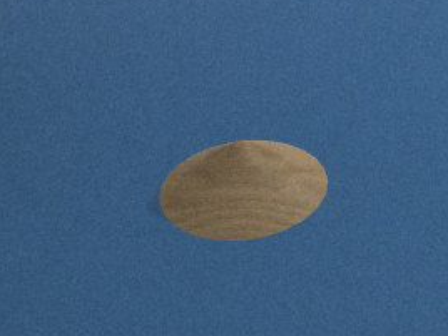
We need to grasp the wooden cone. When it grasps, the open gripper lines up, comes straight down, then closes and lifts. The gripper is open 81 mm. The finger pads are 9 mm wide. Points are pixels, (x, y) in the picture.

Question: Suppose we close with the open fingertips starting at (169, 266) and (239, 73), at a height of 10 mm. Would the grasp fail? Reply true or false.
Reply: true
